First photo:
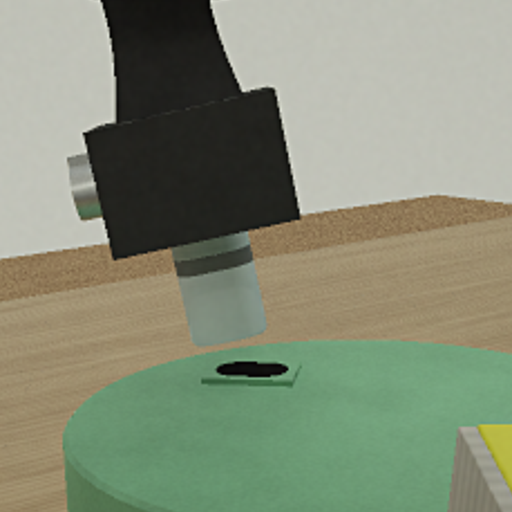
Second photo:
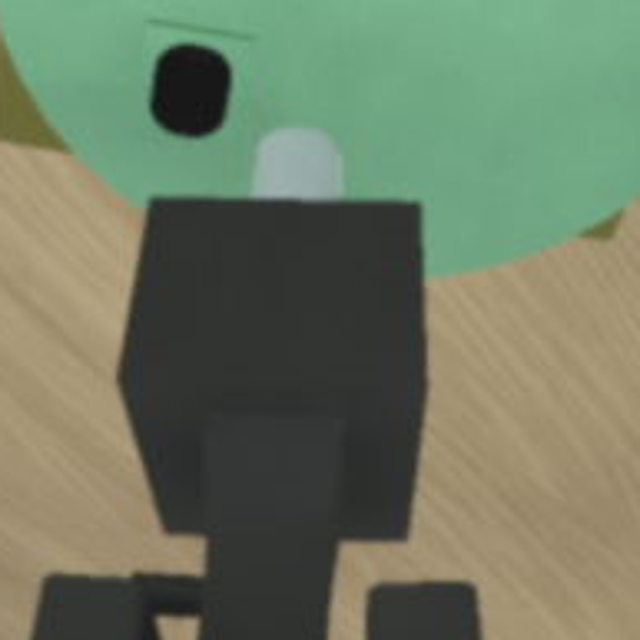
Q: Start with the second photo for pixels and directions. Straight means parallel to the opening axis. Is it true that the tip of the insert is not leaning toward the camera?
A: No

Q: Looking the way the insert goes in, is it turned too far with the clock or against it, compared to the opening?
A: Against it

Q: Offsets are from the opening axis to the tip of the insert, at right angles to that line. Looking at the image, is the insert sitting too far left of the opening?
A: No

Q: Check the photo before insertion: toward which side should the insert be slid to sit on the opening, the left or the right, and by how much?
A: The left, 15.3 mm

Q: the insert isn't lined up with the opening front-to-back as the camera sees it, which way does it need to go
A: forward, toward the camera

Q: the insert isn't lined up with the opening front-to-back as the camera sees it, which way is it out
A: back, away from the camera

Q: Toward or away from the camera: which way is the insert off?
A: Away from the camera
